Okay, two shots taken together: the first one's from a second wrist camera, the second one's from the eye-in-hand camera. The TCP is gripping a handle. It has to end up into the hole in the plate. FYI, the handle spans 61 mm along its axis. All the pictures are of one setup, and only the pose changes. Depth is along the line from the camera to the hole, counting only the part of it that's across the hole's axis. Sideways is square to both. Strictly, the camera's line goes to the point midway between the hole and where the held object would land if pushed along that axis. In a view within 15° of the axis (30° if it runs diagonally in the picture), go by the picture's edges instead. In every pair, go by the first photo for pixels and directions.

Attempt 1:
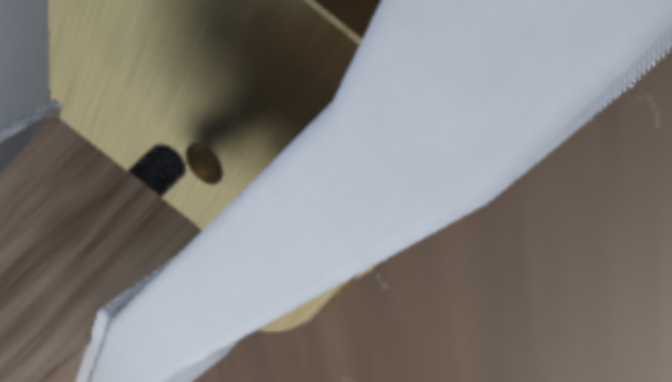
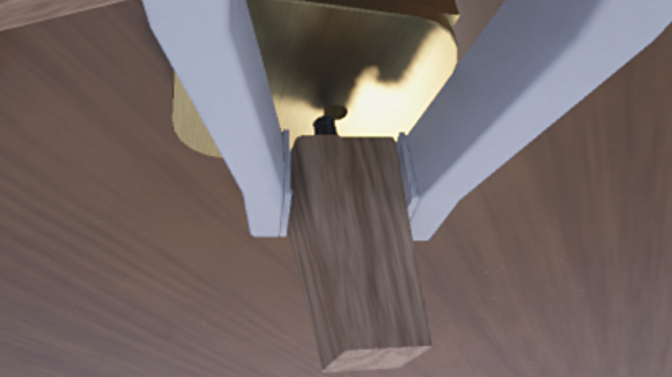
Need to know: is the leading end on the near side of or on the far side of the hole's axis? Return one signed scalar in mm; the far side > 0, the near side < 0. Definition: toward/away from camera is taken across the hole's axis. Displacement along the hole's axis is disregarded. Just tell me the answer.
1.3
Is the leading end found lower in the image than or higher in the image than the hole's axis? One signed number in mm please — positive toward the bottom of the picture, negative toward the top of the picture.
-3.1
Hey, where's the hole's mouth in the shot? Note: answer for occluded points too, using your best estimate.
(203, 164)

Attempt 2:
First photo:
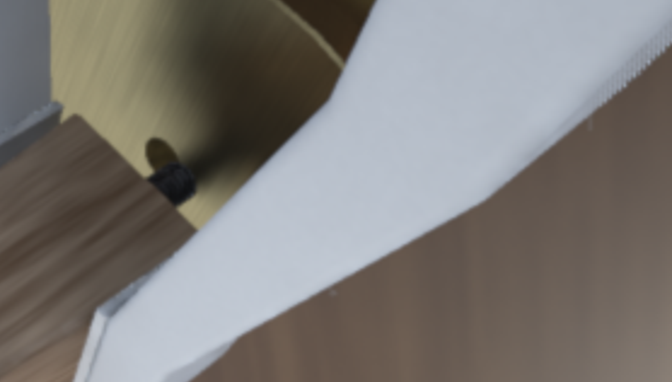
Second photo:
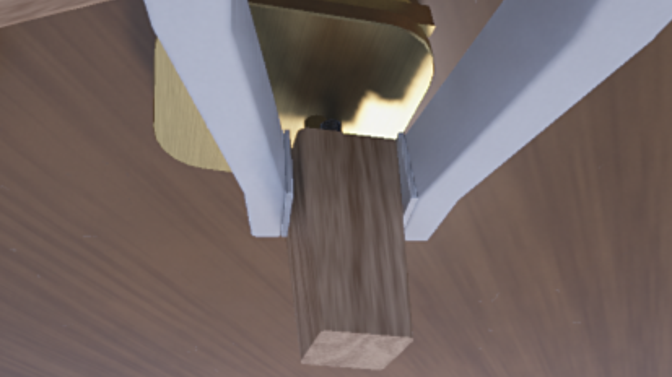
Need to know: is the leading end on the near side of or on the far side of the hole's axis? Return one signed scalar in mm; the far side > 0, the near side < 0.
-1.3
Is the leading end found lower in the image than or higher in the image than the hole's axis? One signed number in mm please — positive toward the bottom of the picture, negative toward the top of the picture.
3.9
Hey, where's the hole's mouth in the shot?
(161, 158)

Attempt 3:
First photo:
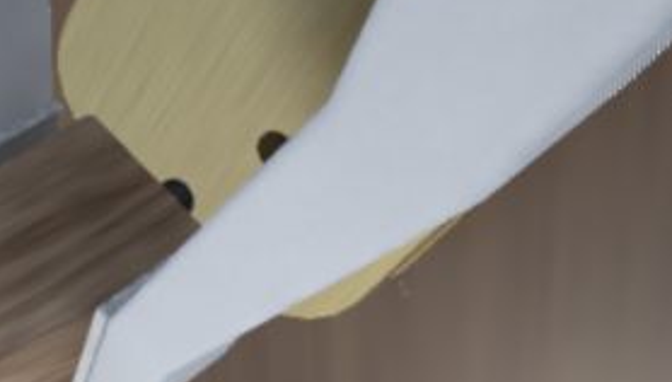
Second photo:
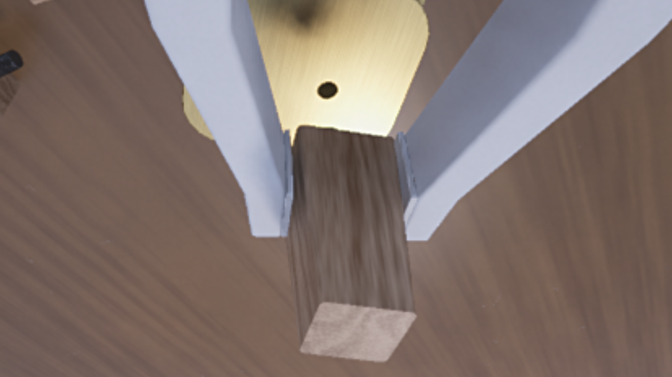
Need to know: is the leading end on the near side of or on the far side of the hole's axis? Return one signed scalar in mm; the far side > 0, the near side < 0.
0.7
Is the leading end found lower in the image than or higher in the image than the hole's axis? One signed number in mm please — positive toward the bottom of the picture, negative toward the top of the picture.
-1.1
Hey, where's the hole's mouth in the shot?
(275, 151)

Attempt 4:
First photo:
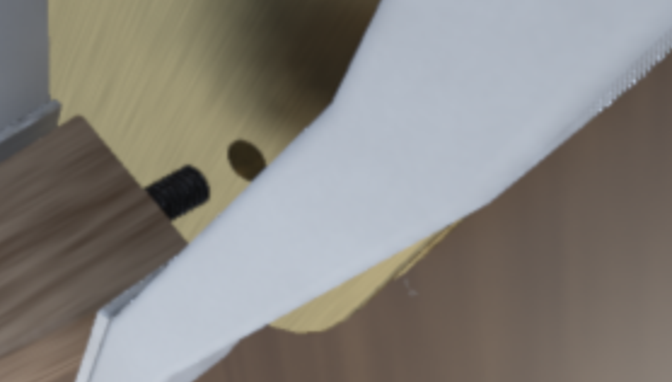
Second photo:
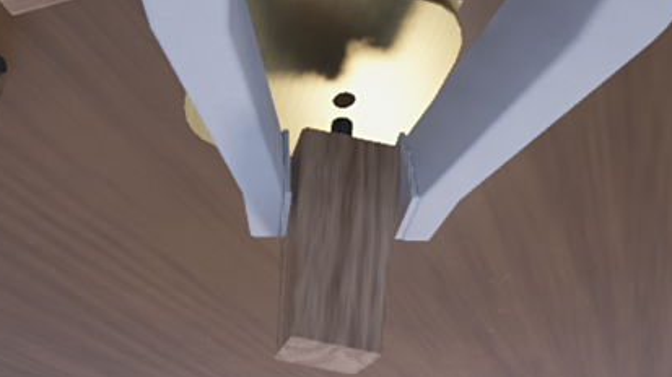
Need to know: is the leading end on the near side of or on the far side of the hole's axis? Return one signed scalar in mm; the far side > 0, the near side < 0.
0.4
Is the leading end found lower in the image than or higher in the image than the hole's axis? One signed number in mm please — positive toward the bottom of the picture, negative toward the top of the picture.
-1.2
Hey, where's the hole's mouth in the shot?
(246, 160)

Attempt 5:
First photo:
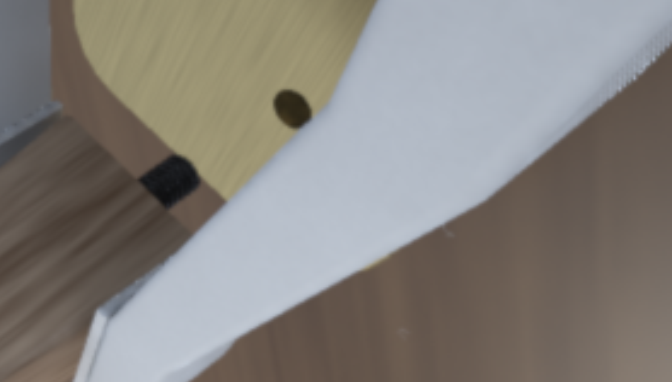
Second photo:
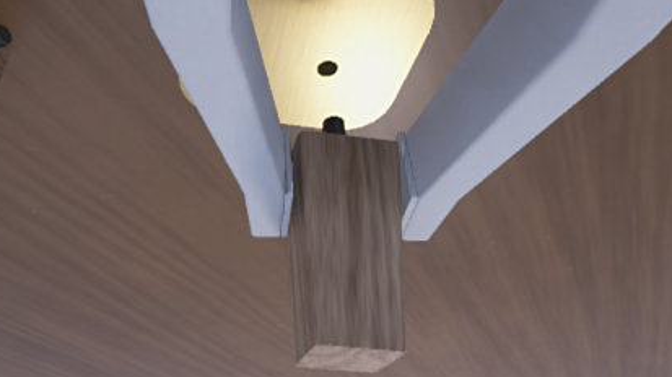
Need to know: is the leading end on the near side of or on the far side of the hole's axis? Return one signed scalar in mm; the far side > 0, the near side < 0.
-2.2
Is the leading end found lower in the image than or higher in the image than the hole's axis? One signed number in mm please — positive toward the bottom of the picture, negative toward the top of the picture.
-1.3
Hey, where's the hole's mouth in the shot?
(292, 109)
